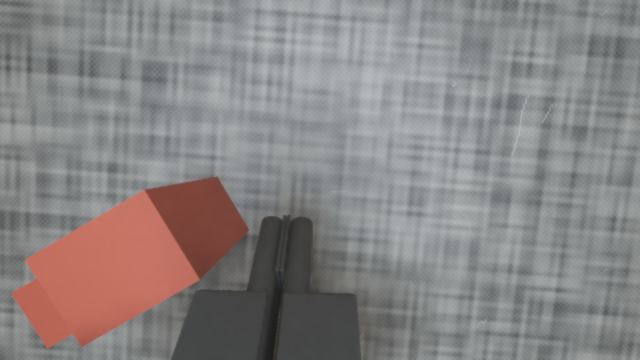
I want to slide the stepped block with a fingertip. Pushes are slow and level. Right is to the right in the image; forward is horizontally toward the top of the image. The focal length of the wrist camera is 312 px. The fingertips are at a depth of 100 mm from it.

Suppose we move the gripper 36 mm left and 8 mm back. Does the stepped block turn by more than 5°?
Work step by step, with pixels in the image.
The push goes from [288, 238] to [178, 261].
In the image, it goes mostly left.
The center of mass is at [147, 252]. Projected to the push's height, it's at [96, 279].
The push's line passes through the center of mass.
Pushing left, through the center of mass, slides it with almost no turn.
Answer: No.

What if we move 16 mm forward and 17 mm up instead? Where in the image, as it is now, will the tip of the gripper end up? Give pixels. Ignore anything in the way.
[281, 193]

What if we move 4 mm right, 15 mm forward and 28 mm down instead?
[305, 184]

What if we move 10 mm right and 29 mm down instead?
[320, 220]

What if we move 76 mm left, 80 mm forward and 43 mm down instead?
[124, 34]

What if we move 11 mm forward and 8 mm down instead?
[290, 201]

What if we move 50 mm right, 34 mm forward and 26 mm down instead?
[419, 137]

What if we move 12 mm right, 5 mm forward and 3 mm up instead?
[325, 223]
